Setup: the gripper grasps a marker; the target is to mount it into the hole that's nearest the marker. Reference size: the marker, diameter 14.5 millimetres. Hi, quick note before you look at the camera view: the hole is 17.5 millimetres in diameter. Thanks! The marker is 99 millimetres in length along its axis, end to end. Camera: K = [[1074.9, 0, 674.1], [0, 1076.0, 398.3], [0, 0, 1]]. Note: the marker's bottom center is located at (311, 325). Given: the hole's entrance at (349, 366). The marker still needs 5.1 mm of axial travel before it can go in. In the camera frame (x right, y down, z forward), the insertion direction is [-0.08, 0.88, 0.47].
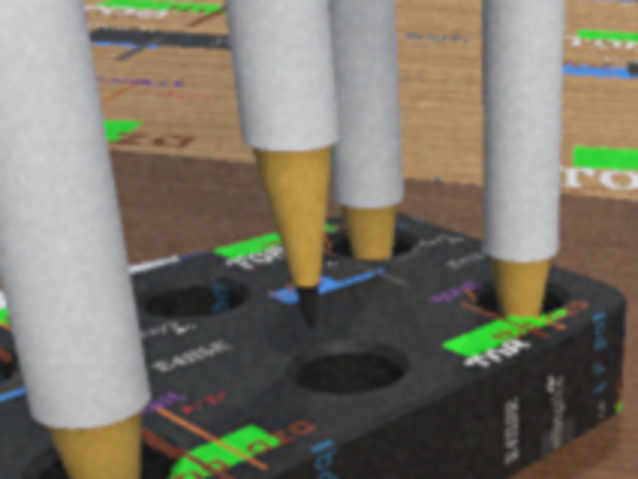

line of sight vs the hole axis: 63.8 deg
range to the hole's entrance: 19.3 cm
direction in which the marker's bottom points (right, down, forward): [-0.07, 0.87, 0.48]
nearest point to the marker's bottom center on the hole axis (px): (347, 339)
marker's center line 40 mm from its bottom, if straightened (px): (290, 90)

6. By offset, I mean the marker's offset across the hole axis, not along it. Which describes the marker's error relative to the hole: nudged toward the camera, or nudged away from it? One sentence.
It's nudged away from the camera.

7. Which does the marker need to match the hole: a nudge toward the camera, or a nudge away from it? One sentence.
It needs a nudge toward the camera.
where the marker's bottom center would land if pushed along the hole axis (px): (313, 351)
